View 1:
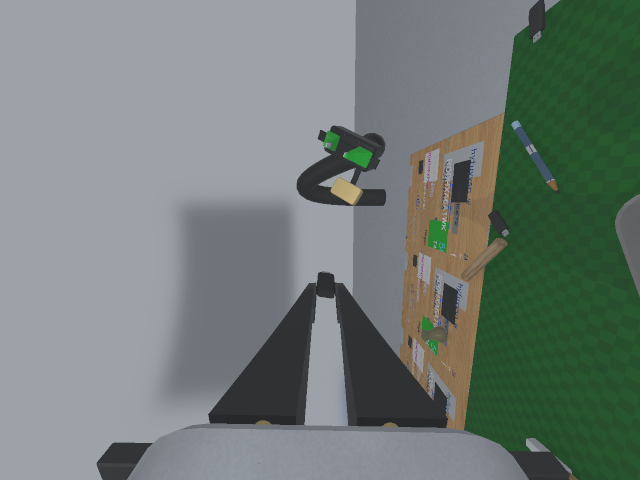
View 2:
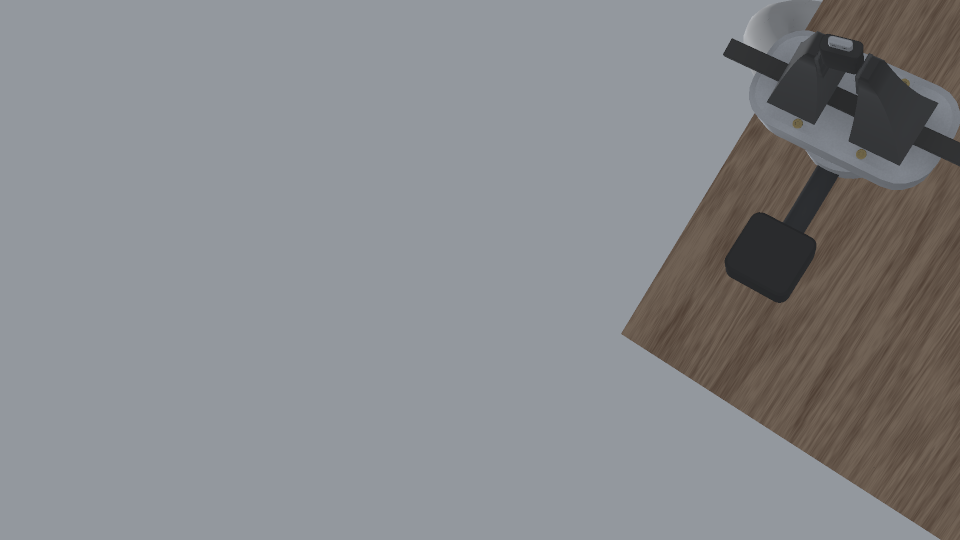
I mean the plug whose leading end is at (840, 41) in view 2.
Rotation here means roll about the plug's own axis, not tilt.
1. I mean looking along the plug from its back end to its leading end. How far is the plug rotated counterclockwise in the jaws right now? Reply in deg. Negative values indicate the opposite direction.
-9
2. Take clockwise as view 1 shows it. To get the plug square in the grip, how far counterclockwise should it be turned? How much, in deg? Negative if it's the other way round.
9
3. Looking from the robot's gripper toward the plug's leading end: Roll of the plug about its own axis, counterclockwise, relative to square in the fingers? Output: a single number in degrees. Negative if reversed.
-9
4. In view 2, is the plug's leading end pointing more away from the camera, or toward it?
toward
